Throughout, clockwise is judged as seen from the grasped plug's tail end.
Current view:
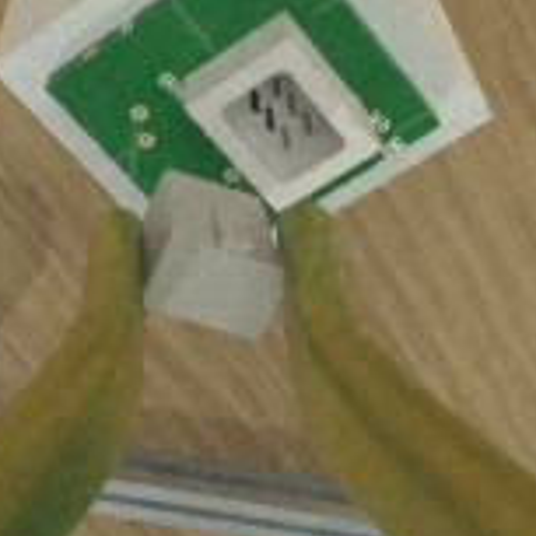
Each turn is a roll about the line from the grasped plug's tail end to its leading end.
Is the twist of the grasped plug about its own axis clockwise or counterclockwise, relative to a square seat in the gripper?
clockwise
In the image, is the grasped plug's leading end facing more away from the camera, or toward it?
away
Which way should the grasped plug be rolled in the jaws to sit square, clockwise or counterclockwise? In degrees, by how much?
25° counterclockwise
